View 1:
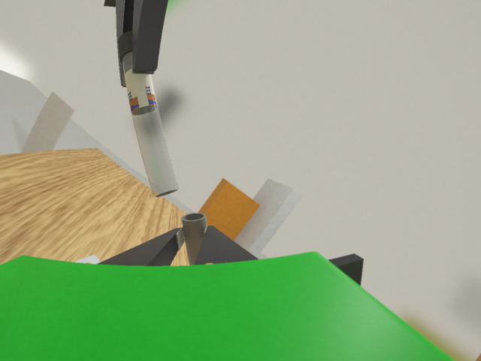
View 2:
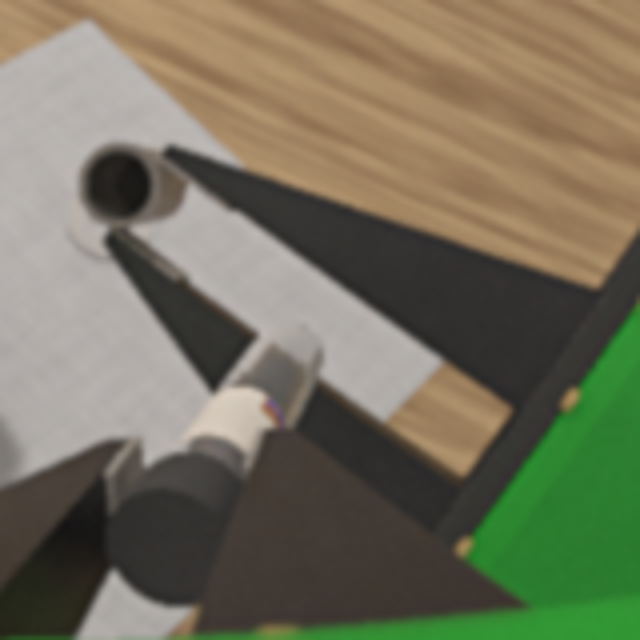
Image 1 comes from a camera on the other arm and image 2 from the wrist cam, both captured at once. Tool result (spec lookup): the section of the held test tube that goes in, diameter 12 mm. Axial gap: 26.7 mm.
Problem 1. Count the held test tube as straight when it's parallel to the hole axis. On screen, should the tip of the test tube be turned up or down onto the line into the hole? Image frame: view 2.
down

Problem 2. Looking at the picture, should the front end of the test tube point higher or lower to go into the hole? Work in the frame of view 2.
lower

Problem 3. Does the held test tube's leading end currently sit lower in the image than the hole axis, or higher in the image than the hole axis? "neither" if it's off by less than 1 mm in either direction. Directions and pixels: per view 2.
lower

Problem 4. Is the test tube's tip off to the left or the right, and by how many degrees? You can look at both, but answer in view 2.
The right, 8°

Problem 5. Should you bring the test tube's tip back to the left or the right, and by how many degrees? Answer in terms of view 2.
The left, 8°

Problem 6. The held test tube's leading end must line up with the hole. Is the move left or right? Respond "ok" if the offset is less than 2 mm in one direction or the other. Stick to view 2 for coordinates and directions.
left
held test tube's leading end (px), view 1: (166, 193)
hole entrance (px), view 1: (193, 216)
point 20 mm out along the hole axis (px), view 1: (189, 187)
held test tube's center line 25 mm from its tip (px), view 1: (151, 137)
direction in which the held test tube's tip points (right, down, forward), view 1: [0.26, 0.95, 0.16]
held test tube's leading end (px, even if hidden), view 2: (290, 353)
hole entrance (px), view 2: (118, 185)
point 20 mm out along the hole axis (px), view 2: (97, 185)
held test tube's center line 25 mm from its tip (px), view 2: (261, 400)
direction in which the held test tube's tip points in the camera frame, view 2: [0.01, -0.15, 0.99]
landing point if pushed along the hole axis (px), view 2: (296, 333)
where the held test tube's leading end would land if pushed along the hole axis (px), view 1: (175, 248)

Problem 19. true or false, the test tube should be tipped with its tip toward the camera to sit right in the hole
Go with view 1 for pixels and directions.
false
